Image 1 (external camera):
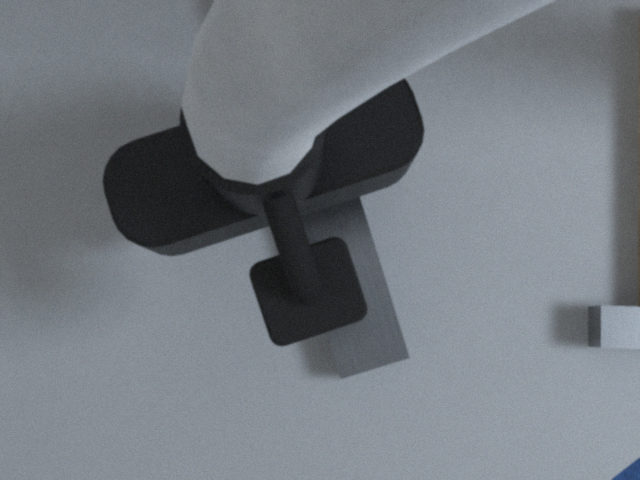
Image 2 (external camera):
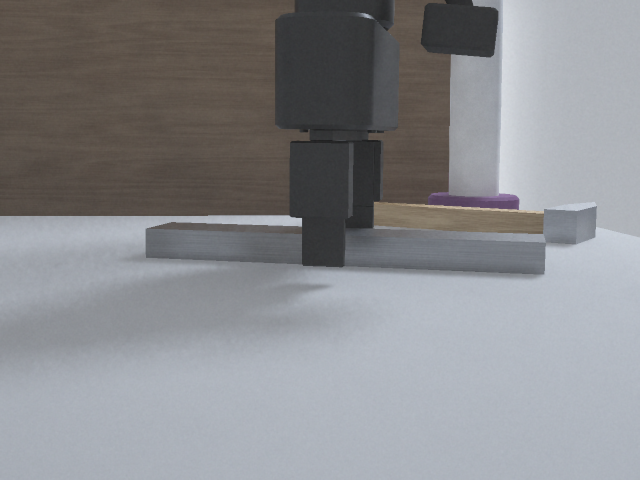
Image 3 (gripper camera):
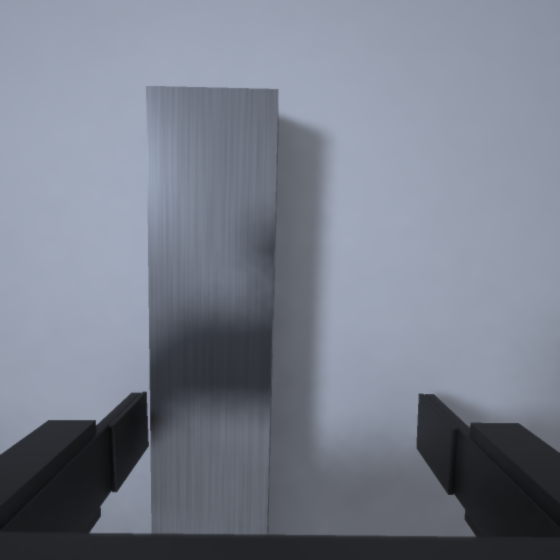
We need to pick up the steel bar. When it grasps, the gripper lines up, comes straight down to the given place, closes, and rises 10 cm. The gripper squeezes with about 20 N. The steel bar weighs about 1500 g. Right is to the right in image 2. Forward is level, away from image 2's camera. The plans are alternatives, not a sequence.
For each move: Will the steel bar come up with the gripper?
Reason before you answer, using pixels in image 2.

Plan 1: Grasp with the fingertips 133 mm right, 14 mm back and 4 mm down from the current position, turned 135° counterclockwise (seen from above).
Open fingertips: (506, 271) and (627, 257)
Their height above the table: 5 mm
Way in: clear.
The fingers overlap it by 14 mm from their tips.
They only catch its edge, so the first finger pushes it aside.
Answer: No

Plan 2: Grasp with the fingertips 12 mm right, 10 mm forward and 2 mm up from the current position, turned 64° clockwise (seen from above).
Open fingertips: (276, 250) and (442, 246)
Their height above the table: 10 mm
Way in: a finger hits the steel bar at (438, 231).
Answer: No
